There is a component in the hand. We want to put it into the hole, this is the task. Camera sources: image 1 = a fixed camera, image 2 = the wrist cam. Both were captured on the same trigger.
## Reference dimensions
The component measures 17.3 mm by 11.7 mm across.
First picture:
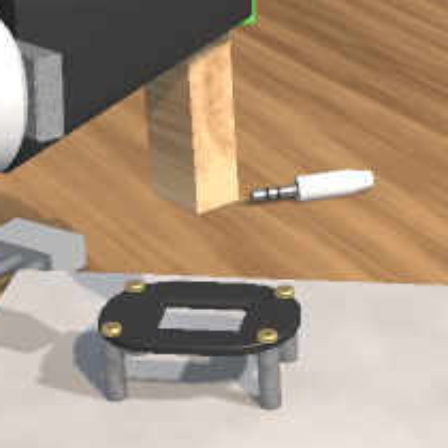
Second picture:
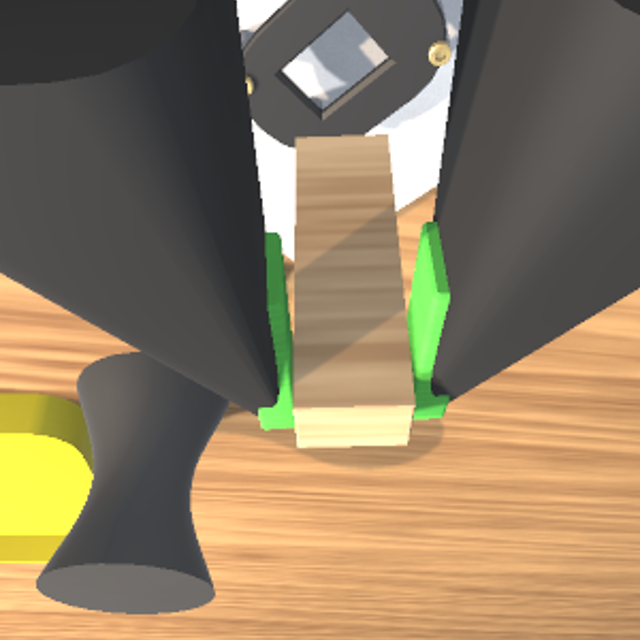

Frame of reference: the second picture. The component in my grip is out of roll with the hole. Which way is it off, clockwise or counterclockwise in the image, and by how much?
Clockwise, by 40.5°.
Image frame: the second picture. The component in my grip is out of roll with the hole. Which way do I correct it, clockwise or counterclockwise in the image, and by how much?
Counterclockwise, by 40.5°.
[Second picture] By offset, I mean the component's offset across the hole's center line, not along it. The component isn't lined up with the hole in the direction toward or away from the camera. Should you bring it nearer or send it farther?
Nearer
